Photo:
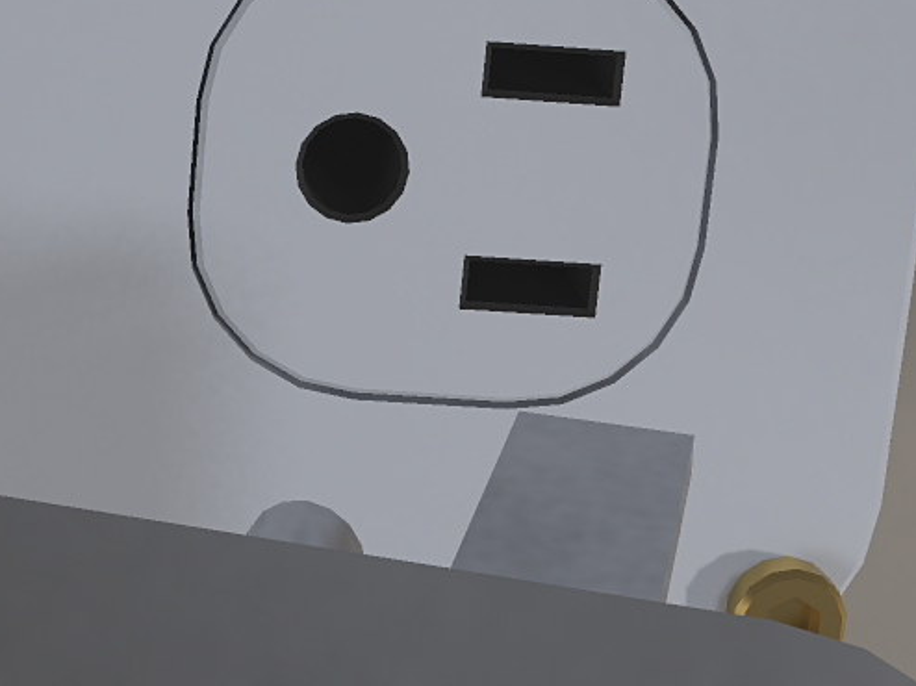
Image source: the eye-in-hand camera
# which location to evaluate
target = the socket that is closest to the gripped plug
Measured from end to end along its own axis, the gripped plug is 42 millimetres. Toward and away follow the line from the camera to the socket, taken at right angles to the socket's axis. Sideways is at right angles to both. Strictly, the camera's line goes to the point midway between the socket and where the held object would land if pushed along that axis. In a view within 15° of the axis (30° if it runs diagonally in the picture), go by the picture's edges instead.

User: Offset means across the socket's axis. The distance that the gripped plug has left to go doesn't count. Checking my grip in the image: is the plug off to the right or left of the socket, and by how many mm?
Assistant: Left, 6.6 mm
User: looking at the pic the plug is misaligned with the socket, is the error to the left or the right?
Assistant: to the left
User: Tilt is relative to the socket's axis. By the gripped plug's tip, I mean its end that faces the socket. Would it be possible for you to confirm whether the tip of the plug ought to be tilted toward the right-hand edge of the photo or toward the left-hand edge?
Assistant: It ought to be tilted toward the left-hand edge.
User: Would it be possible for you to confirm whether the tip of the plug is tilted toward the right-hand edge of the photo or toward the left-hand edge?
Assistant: It is tilted toward the right-hand edge.
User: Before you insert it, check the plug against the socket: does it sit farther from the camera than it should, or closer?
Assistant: Farther
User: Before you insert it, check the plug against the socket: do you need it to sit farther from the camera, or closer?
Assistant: Closer
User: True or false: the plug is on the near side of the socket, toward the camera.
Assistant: False
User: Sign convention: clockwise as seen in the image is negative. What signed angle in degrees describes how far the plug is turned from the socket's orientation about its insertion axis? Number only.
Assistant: 3
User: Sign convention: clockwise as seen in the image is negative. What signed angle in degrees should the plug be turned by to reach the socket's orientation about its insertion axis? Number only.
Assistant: -3
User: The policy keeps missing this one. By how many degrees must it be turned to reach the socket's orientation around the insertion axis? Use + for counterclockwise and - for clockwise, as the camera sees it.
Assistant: -3°
